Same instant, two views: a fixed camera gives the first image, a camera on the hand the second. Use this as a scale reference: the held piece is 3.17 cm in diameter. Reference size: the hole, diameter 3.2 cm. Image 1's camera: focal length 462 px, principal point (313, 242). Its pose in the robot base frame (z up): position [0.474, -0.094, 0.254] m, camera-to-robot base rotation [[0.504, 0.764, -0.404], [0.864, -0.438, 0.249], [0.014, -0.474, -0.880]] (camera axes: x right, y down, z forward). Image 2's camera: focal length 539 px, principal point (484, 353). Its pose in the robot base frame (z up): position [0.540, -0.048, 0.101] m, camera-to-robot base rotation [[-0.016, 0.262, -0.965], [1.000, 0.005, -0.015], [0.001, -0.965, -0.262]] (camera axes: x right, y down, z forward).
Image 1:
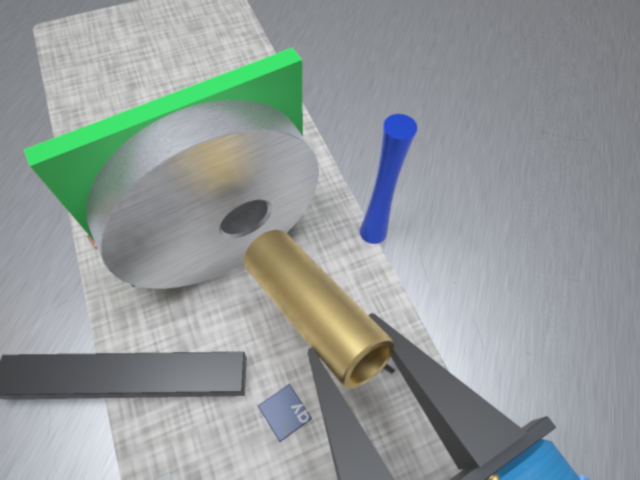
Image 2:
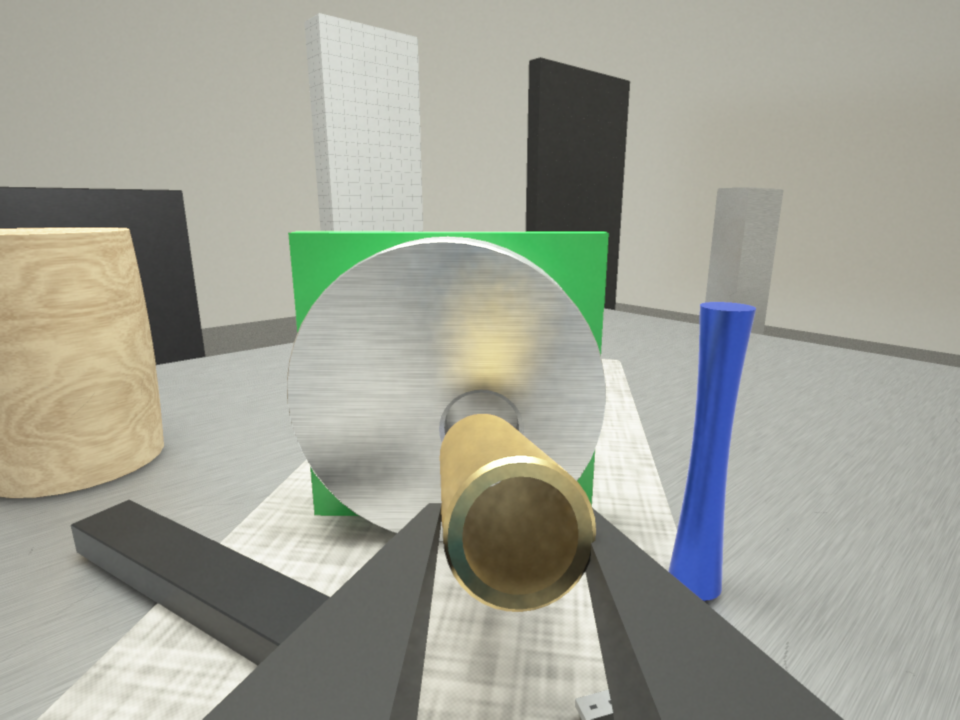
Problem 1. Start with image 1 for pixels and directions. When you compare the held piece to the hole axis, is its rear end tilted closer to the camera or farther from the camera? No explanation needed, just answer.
Closer

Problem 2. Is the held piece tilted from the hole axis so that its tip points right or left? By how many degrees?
Left, 9 deg

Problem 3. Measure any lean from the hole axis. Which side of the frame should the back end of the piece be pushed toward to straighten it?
Left
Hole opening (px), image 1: (246, 219)
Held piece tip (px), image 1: (267, 252)
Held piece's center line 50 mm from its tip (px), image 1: (316, 306)
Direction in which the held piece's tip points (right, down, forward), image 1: [-0.57, -0.55, 0.60]
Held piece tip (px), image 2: (482, 456)
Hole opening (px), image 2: (481, 429)
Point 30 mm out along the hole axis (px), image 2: (479, 462)
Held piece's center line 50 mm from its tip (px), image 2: (497, 486)
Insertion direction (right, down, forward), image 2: [0.02, -0.26, 0.96]
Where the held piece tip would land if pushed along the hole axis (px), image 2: (483, 427)
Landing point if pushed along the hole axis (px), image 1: (247, 218)

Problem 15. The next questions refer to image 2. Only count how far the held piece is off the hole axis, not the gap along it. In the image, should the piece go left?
Yes

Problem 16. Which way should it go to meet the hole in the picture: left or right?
Left

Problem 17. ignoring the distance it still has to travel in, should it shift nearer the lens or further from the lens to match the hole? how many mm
further from the lens, 1.0 mm

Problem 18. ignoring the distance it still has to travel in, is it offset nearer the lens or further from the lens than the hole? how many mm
nearer the lens, 1.0 mm
